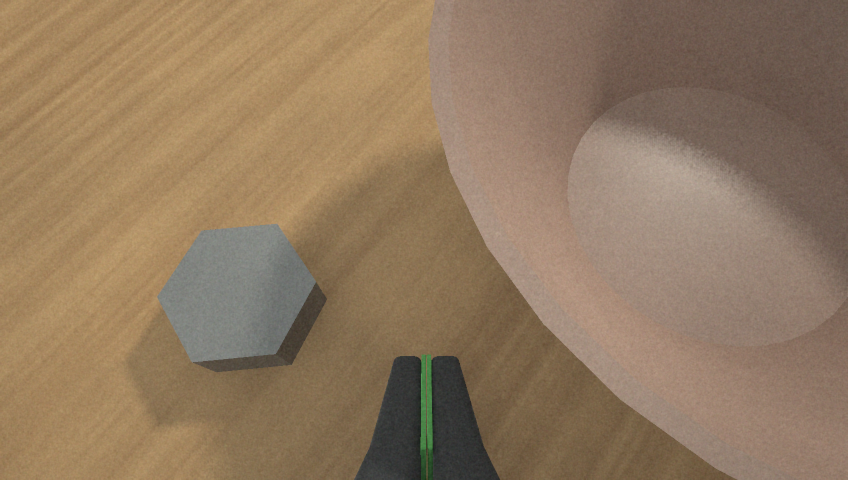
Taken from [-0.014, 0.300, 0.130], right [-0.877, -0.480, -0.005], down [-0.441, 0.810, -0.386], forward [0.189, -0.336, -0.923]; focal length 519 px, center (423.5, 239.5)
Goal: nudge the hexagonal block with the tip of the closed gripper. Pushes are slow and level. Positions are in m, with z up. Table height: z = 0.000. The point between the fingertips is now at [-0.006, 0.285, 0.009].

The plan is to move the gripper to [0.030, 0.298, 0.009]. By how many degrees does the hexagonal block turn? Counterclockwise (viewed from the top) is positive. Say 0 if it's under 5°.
-24

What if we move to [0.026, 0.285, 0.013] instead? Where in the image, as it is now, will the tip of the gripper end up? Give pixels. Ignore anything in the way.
[306, 310]

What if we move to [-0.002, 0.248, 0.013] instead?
[484, 231]
